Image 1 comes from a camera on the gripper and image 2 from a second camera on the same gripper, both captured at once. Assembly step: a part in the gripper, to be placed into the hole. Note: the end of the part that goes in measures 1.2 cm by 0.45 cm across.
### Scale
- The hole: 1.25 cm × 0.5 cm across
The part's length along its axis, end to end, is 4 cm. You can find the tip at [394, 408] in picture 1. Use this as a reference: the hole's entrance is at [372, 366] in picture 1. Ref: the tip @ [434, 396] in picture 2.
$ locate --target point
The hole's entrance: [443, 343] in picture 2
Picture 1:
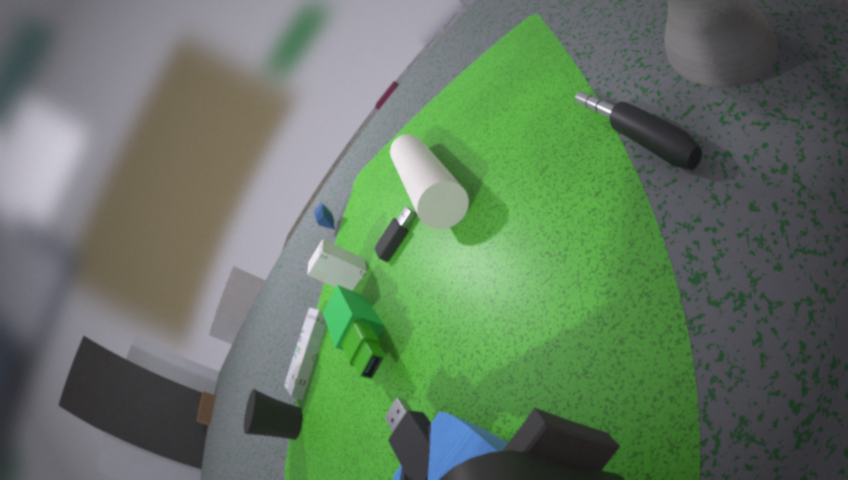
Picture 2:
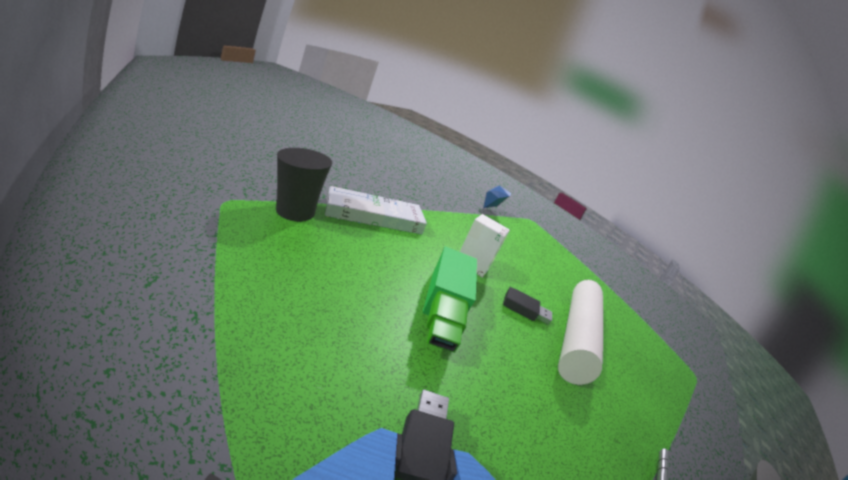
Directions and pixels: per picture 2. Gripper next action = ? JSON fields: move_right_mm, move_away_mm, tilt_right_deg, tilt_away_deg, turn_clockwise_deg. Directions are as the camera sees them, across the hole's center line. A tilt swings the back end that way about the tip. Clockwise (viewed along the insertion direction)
{"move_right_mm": 0.0, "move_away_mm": 0.0, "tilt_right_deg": 0, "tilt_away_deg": 0, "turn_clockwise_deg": 0}
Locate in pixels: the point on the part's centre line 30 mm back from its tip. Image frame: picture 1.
[424, 457]
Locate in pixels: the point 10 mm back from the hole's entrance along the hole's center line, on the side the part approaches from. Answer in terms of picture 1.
[378, 378]
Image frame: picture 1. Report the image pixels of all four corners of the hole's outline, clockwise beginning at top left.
[373, 356], [381, 358], [371, 377], [362, 375]
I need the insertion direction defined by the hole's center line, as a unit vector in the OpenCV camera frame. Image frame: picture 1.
[-0.43, -0.23, 0.87]
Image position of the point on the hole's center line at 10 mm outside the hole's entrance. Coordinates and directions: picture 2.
[441, 358]
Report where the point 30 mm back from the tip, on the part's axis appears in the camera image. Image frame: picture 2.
[422, 457]
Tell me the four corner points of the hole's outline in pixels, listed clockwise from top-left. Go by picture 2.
[433, 336], [456, 344], [453, 350], [430, 342]
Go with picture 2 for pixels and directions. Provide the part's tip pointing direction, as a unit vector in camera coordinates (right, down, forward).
[0.16, -0.44, 0.88]
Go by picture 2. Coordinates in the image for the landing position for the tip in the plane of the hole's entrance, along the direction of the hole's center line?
[443, 343]
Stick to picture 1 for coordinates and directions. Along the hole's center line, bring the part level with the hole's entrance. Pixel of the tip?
[372, 366]
